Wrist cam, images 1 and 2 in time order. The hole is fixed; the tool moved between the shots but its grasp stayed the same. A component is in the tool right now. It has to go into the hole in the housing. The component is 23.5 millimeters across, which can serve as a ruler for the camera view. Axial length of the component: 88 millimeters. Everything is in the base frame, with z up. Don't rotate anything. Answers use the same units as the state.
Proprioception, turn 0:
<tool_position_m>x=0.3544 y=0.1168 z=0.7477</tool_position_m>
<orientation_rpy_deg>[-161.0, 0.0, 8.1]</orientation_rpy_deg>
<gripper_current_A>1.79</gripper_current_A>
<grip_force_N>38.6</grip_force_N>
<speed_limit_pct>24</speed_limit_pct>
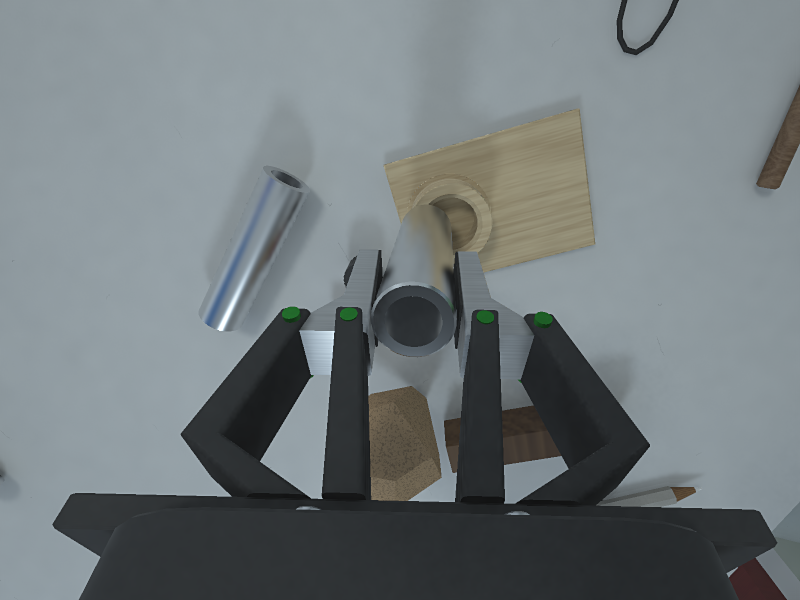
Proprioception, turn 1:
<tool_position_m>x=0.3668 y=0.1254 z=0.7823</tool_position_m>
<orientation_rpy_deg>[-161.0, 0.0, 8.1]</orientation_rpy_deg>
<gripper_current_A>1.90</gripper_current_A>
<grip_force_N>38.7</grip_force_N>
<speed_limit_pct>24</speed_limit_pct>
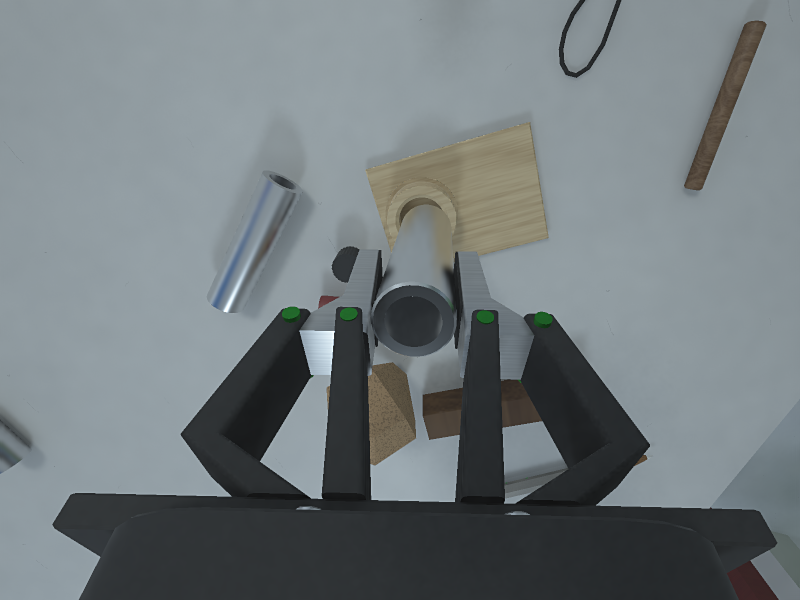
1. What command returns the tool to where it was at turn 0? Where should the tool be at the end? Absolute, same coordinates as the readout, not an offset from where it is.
x=0.3544 y=0.1168 z=0.7477
